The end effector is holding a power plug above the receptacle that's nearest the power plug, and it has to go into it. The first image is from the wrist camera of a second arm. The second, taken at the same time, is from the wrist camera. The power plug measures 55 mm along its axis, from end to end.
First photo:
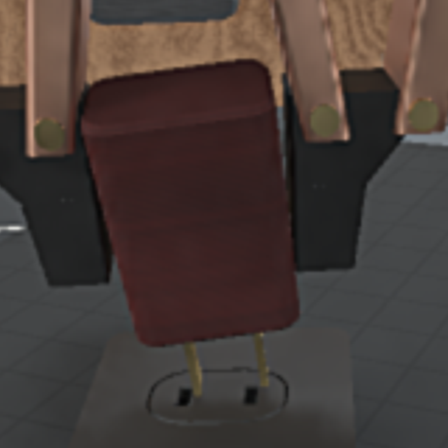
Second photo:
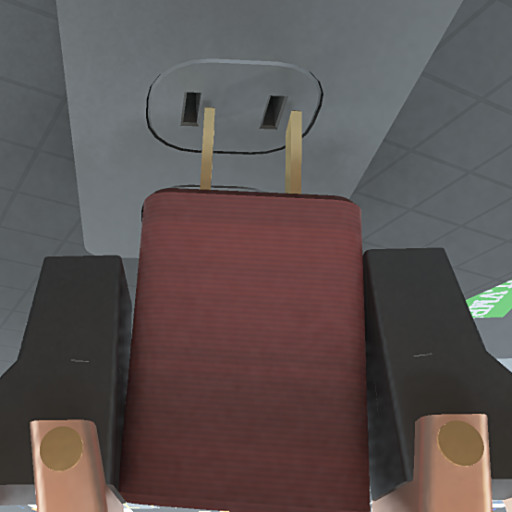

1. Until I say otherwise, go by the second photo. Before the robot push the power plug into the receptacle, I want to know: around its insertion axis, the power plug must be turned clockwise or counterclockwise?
Clockwise

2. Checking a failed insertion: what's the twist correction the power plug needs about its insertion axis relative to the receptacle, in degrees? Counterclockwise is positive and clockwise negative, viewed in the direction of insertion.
-6°

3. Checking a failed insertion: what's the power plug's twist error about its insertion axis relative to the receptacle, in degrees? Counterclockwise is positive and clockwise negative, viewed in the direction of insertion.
6°

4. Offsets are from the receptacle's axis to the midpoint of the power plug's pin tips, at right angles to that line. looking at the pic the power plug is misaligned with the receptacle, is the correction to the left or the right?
to the left

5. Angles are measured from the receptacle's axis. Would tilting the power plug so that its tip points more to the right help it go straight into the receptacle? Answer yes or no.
no

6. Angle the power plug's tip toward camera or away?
away

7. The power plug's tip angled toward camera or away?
toward
